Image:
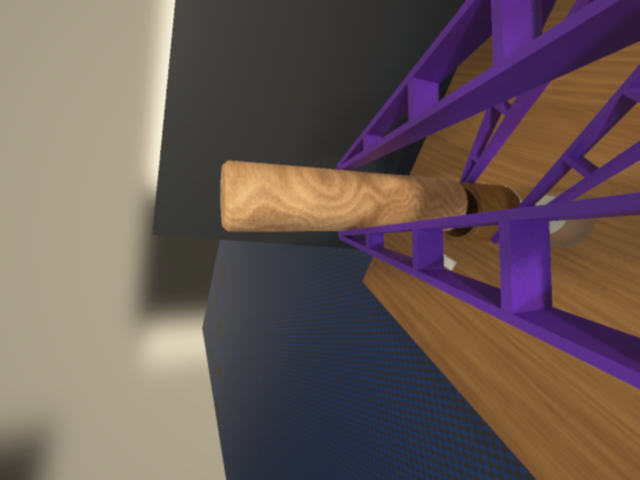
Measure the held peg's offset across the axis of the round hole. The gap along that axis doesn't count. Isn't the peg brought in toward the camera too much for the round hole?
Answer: Yes

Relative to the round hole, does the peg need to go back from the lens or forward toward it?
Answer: Back from the lens, 4 mm.

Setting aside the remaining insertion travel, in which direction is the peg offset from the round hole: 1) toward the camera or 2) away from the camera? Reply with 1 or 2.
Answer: 1

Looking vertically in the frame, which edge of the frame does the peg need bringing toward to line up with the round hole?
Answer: The bottom edge

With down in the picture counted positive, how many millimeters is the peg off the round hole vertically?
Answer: -4 mm

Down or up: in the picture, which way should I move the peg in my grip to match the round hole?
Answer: down
